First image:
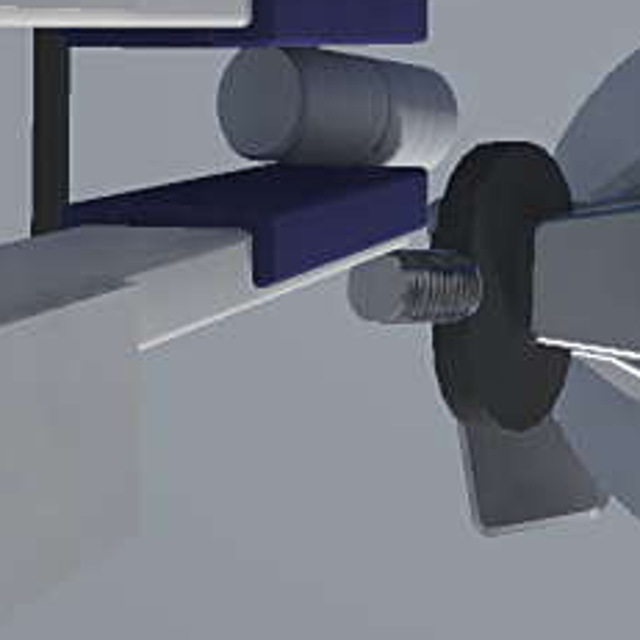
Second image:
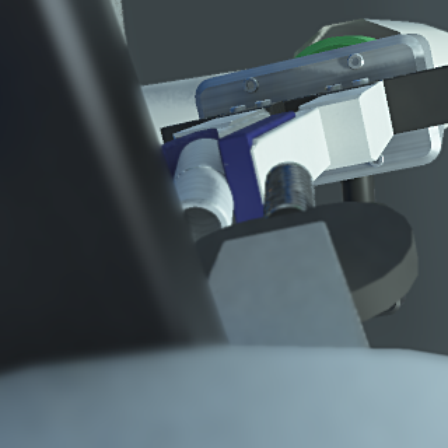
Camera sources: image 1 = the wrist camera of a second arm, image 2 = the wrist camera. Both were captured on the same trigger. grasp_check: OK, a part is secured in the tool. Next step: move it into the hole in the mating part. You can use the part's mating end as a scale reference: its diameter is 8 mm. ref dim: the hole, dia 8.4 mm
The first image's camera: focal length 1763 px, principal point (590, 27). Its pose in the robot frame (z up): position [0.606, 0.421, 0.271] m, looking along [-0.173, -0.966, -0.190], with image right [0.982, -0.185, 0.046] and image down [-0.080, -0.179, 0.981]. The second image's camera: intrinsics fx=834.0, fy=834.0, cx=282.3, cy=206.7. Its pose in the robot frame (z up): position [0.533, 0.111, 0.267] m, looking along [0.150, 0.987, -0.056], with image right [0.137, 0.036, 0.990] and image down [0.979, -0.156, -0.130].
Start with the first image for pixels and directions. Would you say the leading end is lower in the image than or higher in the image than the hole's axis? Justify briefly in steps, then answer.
Leading end at (374, 286), hole at (415, 120)
Gap along the axis ≈ 1.4 mm
Pushed straight in, it lands at (366, 286)
Its miss has a component of 168.9 px toward the bottom of the picture
Scale that way ≈ 9.74 px/mm
Offset = 168.9 / 9.74 = 17.3 mm
Answer: lower

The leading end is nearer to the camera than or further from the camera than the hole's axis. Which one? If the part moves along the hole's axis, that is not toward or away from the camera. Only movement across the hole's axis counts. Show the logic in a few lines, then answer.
The first image: leading end at (374, 286), hole at (415, 120)
The second image: leading end at (289, 182), hole at (196, 228)
Let g be the gap along the axis, d the offset away from the first image's camera, and s the offset downward in the first image
s ≈ 17.3 mm
In the first image it looks -1.9 mm out along the axis: 0.61 g - 0.79 d + 0.06 s = -1.9
In the second image it looks 13.2 mm across the axis (right is positive): -0.46 d + 0.89 s = 13.2
Solving: g = 1.4 mm, d = 4.8 mm
Answer: further

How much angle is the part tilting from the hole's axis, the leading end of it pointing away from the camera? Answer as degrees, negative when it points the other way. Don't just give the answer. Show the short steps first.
Leading end at (374, 286)
20 mm back along its center line: (480, 285)
If it were straight, that would be at (484, 286)
The difference has a component of 4.1 px further from the camera
At about 7.24 px/mm, that's 4.1 / 7.24 = 0.6 mm
Its back end leans asin(0.6 / 20) = 2° that way, so its leading end points nearer to the camera
Answer: -2
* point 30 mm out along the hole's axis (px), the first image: (569, 140)
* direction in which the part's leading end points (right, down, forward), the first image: [-0.50, -0.12, -0.86]
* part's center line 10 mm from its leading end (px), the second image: (289, 212)
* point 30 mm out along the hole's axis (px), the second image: (176, 343)
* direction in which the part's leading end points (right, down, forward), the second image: [0.01, -0.47, 0.88]
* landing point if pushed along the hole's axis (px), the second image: (289, 178)
